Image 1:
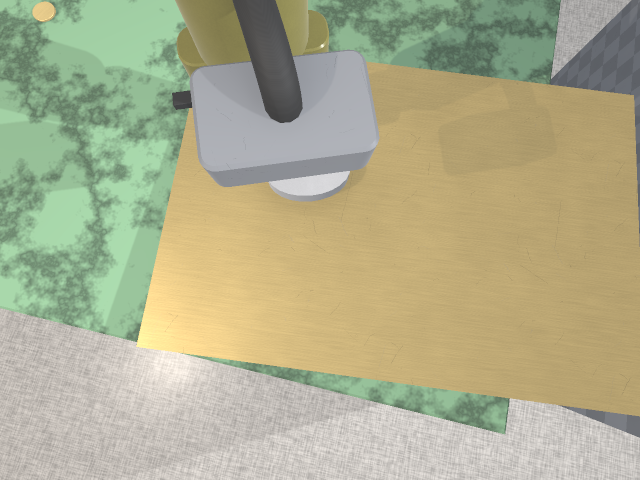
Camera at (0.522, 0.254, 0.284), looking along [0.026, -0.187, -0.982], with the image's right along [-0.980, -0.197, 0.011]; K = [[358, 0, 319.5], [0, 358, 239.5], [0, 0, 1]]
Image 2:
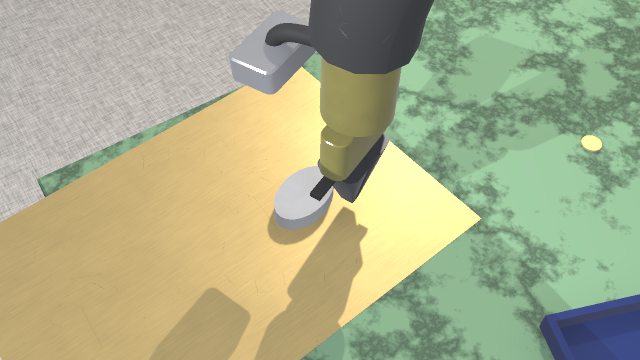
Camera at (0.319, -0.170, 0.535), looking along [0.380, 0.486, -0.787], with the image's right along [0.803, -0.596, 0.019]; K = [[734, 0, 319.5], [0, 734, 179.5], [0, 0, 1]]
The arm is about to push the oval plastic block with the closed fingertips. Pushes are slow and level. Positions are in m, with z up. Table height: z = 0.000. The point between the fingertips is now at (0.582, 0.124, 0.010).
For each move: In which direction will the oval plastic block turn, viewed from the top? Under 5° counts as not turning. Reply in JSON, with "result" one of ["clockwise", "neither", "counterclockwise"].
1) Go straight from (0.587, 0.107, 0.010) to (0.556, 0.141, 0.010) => {"result": "neither"}
